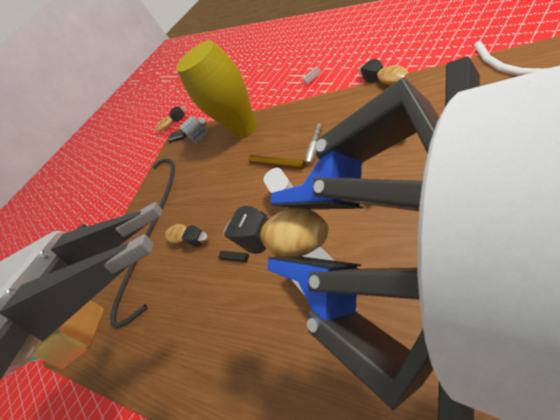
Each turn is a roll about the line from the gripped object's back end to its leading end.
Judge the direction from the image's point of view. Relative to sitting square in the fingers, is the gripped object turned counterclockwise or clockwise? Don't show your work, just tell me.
Clockwise
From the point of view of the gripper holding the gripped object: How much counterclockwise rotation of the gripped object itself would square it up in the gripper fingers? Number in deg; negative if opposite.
27
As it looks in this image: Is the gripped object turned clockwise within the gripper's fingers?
Yes
